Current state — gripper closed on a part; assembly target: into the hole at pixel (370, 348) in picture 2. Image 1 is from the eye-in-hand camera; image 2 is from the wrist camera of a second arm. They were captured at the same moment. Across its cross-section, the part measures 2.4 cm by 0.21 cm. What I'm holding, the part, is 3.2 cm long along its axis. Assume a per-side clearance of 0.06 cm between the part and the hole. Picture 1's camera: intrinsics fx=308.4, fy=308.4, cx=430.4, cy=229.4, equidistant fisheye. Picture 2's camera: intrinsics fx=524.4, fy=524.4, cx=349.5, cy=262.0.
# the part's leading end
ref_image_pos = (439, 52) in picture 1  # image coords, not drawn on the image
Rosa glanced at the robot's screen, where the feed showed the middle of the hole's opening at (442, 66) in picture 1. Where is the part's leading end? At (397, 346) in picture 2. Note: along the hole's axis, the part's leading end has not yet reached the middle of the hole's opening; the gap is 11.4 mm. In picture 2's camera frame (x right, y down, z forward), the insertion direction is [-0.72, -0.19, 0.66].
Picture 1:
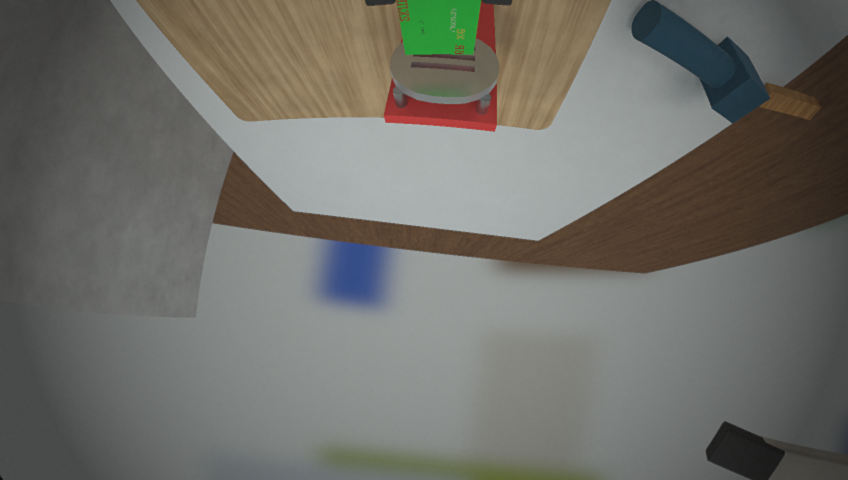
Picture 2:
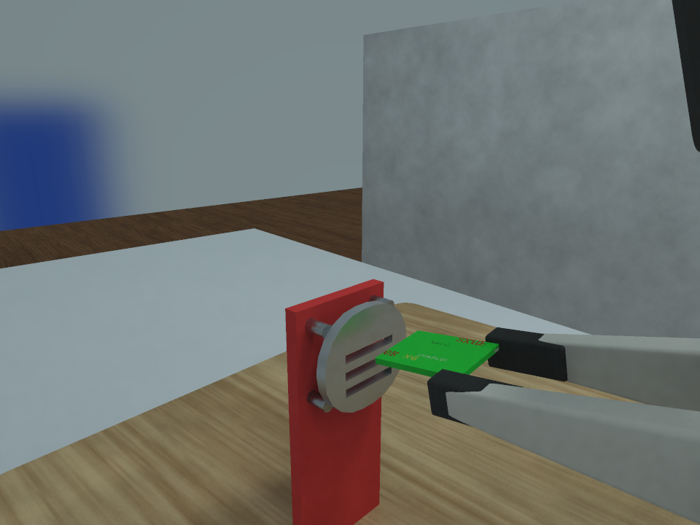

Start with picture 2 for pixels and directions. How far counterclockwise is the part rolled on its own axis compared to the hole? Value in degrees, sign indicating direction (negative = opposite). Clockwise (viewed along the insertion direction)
+5
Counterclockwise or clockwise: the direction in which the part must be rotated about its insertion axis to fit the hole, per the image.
clockwise
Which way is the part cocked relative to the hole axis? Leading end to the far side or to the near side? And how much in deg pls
4° to the far side
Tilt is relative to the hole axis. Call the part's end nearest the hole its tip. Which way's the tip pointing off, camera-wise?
Away from the camera.
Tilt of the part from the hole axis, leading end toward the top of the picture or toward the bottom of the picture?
Down
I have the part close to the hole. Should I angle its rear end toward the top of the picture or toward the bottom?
Bottom
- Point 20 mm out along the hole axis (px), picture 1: (444, 27)
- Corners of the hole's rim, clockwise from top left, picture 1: (411, 61), (474, 66), (474, 72), (410, 67)
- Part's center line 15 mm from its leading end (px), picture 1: (438, 24)
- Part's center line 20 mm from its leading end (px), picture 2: (446, 356)
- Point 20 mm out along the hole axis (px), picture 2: (414, 366)
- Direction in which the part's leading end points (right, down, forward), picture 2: [-0.72, -0.05, 0.70]
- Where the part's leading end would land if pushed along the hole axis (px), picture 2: (372, 336)
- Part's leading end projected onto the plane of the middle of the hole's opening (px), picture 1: (438, 73)
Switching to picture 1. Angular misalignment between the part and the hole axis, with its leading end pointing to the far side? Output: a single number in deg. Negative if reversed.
+9
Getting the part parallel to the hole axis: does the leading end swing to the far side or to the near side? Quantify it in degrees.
9° to the near side
